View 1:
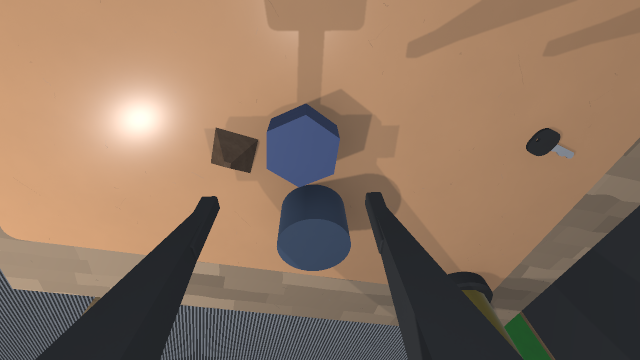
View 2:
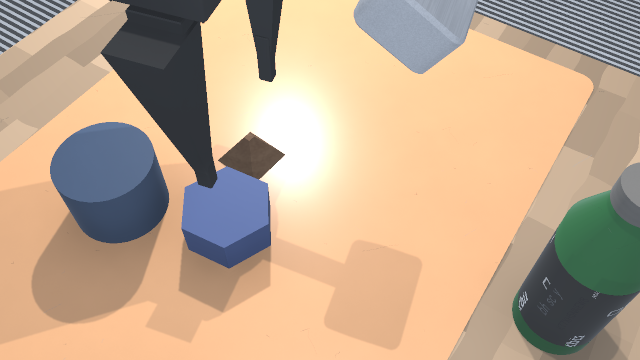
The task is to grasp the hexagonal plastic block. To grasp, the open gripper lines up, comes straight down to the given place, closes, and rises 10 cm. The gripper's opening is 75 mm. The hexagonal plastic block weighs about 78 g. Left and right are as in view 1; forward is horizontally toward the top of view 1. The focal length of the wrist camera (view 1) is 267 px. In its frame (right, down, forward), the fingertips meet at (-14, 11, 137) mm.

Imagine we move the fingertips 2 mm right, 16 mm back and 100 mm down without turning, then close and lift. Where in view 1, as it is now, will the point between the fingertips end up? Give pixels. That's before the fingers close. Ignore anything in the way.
(301, 144)

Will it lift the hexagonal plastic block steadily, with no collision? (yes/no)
yes
